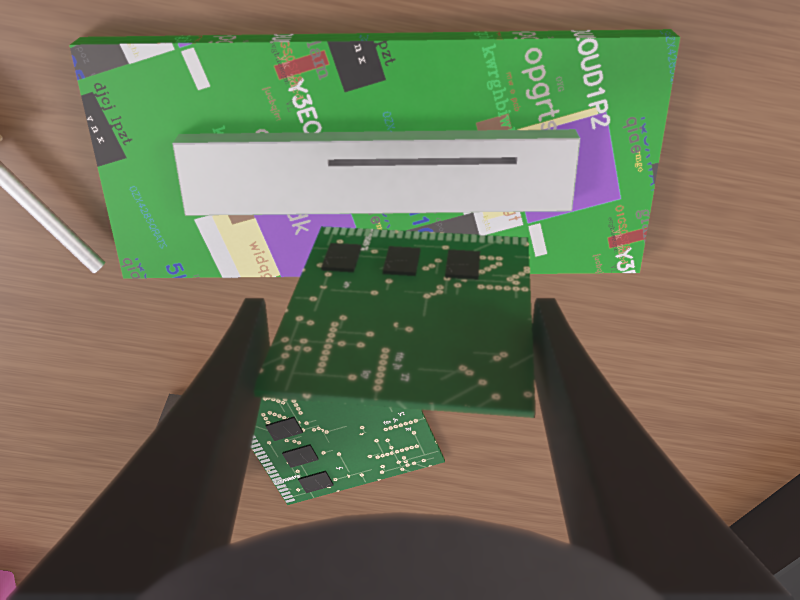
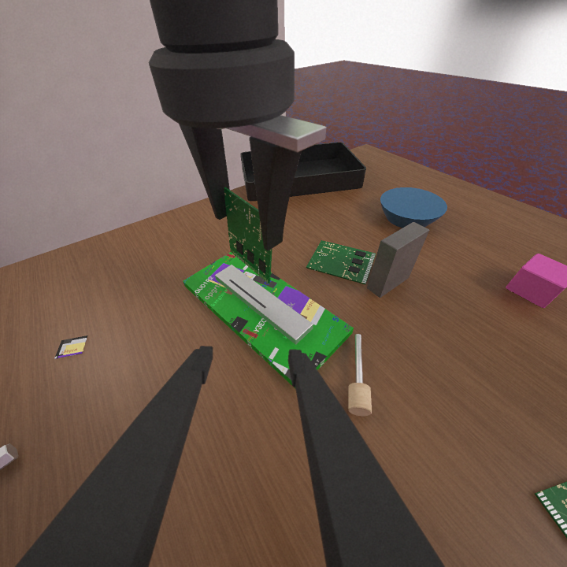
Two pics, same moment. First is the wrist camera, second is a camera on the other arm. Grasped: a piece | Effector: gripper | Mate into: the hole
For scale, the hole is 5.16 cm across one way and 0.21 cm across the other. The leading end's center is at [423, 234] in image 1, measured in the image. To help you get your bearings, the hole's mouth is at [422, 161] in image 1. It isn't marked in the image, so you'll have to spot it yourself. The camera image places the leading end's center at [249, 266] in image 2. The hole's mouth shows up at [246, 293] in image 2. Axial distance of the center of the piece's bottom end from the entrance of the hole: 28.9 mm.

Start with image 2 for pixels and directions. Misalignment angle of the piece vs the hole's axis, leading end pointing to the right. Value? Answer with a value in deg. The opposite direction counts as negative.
-5

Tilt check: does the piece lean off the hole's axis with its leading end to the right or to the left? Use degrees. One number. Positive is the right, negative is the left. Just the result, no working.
-5

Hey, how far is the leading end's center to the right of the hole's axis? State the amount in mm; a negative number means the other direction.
6.1

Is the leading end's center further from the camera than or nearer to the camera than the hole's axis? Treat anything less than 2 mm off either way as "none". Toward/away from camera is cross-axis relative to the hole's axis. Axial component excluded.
Further

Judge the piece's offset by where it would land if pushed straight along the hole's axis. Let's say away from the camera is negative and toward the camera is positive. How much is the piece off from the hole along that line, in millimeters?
-3.7 mm

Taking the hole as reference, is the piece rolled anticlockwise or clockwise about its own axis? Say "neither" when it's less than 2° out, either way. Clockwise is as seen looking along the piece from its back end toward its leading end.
neither

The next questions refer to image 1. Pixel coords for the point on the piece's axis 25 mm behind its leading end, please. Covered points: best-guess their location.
[413, 288]

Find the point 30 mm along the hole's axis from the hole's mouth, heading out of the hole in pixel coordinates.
[425, 210]

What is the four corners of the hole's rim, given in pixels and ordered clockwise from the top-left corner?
[327, 159], [517, 157], [516, 164], [328, 166]

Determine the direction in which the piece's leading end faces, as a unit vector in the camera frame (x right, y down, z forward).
[0.11, -0.55, 0.83]

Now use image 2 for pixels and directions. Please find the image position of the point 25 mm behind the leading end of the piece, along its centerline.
[248, 245]

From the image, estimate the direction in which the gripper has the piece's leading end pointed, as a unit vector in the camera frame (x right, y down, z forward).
[-0.05, 0.64, 0.77]

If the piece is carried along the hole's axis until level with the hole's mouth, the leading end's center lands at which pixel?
[252, 289]

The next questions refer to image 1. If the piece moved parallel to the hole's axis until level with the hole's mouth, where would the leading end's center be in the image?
[420, 185]
